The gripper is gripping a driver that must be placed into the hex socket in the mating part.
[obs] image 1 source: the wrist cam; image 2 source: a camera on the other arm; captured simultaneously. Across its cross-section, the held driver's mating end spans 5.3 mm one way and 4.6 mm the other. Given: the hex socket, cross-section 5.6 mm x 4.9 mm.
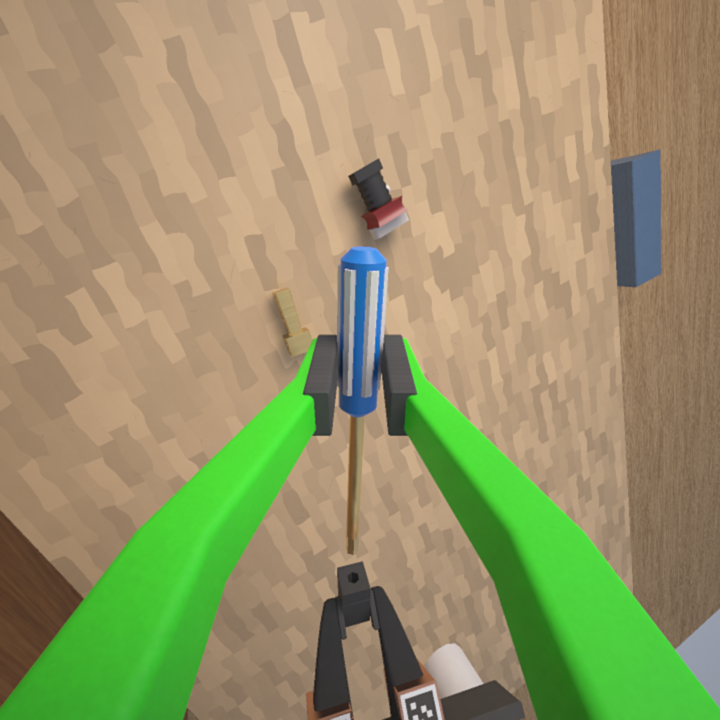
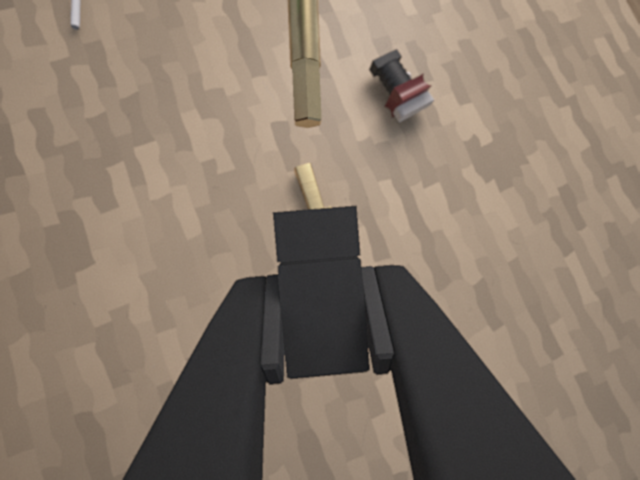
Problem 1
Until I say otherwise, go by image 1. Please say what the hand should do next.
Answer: Swing the driver's rear end 2° left, pivoting on its tip. Twist it 2° clockwise, as seen from its rear end. Shift the driver 2.4 mm to the near side. Then guide it straight in.
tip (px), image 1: (351, 550)
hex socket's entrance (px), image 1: (353, 577)
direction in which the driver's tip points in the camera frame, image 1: [-0.04, 0.90, 0.43]
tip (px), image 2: (307, 123)
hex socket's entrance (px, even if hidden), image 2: (314, 211)
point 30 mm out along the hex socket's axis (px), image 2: (299, 29)
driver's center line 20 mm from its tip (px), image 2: (303, 7)
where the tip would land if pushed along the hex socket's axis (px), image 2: (315, 212)
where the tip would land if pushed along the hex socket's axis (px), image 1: (352, 572)
